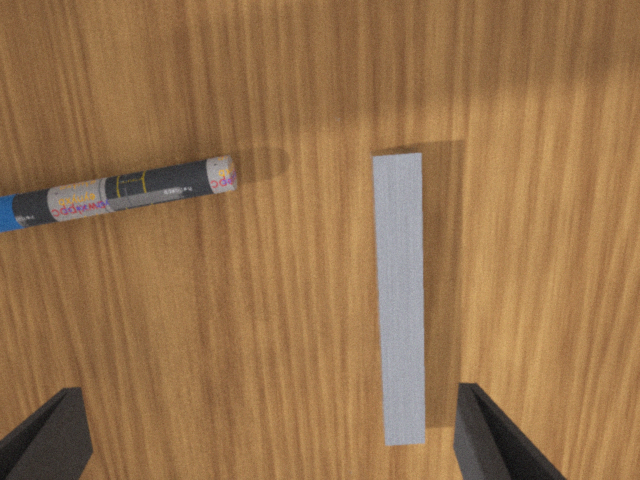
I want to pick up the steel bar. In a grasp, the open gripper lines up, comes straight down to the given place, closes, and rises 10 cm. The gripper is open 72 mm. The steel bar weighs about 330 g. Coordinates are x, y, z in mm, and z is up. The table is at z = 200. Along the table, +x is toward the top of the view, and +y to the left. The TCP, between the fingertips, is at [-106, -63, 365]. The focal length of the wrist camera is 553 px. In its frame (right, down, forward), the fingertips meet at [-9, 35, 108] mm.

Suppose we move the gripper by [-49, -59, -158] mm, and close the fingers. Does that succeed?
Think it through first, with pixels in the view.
Open fingertips: [346, 292] and [491, 290]
Their height above the table: 7 mm
Way in: clear.
The fingers overlap it by 5 mm from their tips.
Width at the pads: 21 mm
Once gripped, the pads press on it head-on.
Weight: about 330 g
Center of mass: [399, 308], 10 mm horizontally from the middle of where it's gripped
The pads can hold that.
Answer: Yes.

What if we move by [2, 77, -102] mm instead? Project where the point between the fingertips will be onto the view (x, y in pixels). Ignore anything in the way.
[82, 234]

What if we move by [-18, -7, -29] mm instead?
[311, 402]

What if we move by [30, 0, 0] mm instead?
[266, 280]

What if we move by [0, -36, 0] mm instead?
[455, 417]

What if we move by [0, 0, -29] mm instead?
[280, 340]

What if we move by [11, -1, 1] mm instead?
[277, 374]

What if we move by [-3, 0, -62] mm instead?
[288, 293]
